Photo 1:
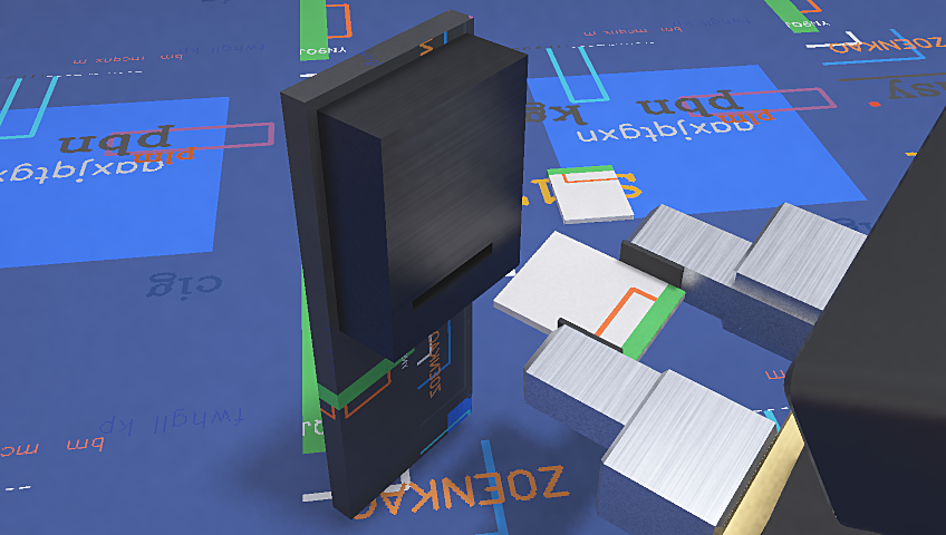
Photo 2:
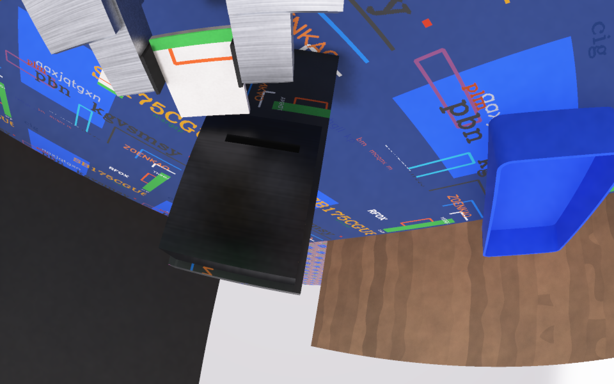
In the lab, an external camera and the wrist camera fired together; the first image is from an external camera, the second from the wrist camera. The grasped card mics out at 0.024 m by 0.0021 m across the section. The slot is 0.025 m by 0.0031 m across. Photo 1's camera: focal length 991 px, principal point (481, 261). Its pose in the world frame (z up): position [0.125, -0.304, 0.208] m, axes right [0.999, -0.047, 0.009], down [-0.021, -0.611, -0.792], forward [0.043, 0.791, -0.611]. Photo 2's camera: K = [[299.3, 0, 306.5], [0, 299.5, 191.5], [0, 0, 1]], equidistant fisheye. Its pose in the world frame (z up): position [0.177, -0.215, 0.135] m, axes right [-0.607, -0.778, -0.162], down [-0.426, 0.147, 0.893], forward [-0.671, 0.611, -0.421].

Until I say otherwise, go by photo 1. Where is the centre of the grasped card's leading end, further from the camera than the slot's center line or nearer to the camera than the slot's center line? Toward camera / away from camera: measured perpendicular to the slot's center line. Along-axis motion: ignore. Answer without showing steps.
further
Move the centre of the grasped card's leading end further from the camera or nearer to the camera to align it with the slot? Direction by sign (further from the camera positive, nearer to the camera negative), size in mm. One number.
-16.3
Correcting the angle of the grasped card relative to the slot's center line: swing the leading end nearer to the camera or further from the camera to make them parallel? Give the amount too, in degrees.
6 deg further
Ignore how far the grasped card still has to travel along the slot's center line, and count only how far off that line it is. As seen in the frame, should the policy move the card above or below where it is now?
Below
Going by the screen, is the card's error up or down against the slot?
The error is up on the screen.
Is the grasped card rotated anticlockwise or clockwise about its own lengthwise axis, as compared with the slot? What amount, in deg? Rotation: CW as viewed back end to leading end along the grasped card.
9 deg anticlockwise
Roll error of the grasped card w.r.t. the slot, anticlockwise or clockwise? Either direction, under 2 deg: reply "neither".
anticlockwise
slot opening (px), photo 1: (454, 276)
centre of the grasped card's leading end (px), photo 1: (524, 267)
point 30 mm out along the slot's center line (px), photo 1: (576, 339)
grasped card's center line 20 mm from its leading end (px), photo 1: (605, 307)
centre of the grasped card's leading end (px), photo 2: (214, 113)
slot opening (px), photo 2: (261, 143)
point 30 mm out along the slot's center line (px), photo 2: (254, 75)
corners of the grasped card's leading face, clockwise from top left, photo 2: (183, 113), (250, 109), (249, 114), (181, 117)
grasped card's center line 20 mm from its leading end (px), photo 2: (199, 66)
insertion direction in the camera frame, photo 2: [-0.06, 0.42, 0.91]
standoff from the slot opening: 5.1 mm
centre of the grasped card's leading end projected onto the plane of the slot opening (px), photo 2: (217, 122)
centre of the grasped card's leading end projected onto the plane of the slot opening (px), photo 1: (505, 258)
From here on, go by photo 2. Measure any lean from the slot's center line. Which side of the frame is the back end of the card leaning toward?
Left
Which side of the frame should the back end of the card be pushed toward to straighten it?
Right
